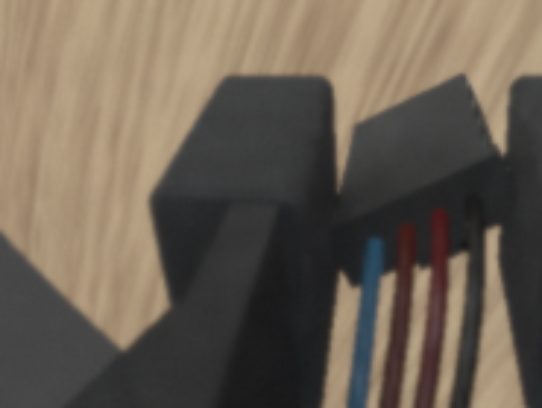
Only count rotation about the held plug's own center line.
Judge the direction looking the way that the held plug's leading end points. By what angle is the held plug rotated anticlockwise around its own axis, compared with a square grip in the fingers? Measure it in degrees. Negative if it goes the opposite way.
26
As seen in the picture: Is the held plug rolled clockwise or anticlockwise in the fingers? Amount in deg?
Anticlockwise, 26 degrees
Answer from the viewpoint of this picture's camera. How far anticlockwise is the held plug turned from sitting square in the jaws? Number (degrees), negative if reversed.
26
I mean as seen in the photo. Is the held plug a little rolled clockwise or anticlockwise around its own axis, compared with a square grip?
Anticlockwise
